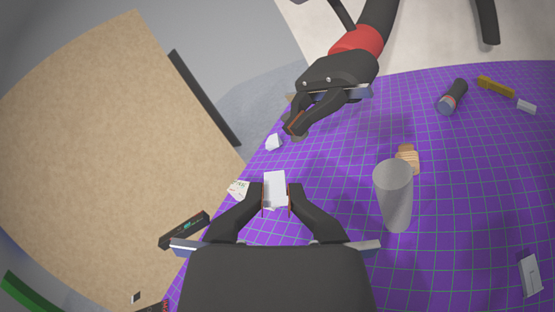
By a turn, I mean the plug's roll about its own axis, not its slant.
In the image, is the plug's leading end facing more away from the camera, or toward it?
away
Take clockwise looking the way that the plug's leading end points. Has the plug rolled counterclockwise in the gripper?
yes
